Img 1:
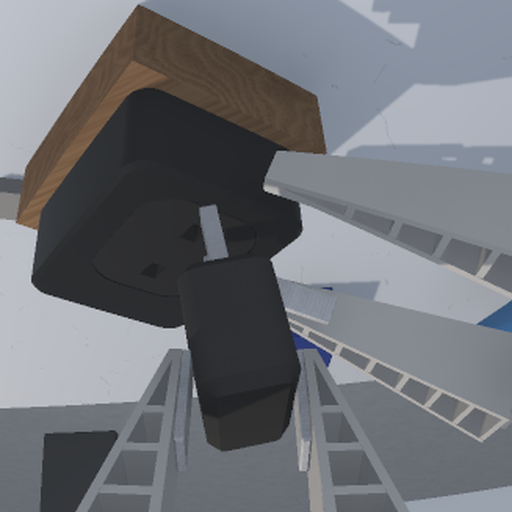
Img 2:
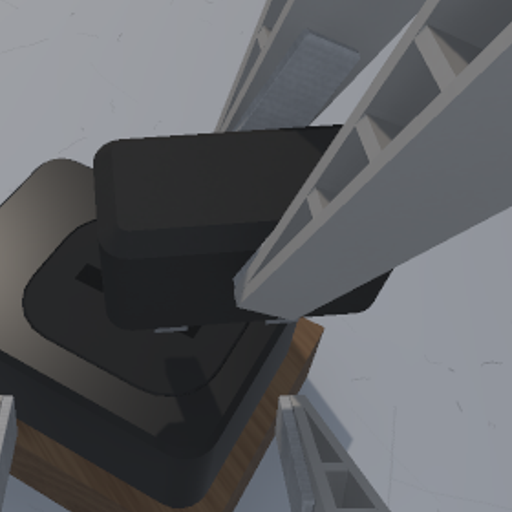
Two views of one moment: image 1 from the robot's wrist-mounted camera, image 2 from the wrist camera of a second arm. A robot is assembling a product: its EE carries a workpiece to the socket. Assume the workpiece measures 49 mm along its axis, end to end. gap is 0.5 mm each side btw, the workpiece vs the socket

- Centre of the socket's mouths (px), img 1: x=172, y=252
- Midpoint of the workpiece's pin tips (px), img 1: x=209, y=237
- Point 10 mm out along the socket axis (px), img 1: x=172, y=283
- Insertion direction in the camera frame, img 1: [-0.05, -0.83, 0.56]
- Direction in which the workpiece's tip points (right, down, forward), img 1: [-0.21, -0.82, 0.52]
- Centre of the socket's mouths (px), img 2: x=138, y=299
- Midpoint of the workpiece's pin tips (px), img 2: x=225, y=319
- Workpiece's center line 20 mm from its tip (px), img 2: x=235, y=272
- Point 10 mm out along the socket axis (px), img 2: x=138, y=270
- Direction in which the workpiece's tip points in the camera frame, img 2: [0.00, 0.46, 0.89]
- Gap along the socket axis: 6.7 mm
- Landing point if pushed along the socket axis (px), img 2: x=222, y=337
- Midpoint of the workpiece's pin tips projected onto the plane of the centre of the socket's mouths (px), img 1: x=208, y=216
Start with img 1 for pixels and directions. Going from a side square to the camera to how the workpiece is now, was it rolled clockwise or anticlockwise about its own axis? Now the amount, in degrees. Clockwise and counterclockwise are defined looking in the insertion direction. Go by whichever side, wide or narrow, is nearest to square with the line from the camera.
5° clockwise
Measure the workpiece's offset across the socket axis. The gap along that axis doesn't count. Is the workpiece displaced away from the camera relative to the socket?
No
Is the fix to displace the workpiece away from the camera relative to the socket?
Yes
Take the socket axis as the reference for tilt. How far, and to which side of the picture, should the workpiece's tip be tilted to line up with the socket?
10° to the right
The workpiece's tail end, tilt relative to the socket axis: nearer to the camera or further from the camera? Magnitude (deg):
1° further
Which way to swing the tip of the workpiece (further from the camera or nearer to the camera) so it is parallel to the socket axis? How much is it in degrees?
1° further
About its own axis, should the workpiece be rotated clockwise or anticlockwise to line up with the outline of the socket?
Clockwise
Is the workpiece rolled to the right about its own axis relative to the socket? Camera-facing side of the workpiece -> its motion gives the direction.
No
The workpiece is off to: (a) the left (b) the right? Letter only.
b
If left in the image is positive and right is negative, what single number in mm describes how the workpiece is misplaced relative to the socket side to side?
-9.7 mm
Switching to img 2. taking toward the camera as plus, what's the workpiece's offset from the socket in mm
+7.5 mm
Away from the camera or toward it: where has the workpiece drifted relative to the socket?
Toward it
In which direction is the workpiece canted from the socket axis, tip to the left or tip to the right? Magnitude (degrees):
0°
